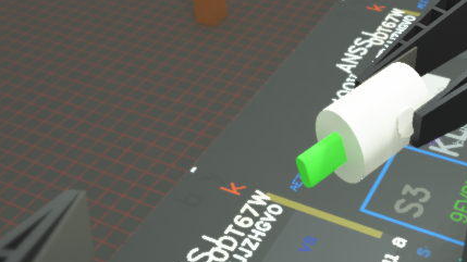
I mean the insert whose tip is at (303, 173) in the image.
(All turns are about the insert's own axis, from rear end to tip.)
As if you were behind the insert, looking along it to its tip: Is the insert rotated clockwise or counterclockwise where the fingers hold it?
Clockwise

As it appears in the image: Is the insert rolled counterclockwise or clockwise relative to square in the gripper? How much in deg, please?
Counterclockwise, 19.0 degrees

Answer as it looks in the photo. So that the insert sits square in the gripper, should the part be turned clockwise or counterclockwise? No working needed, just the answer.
Clockwise
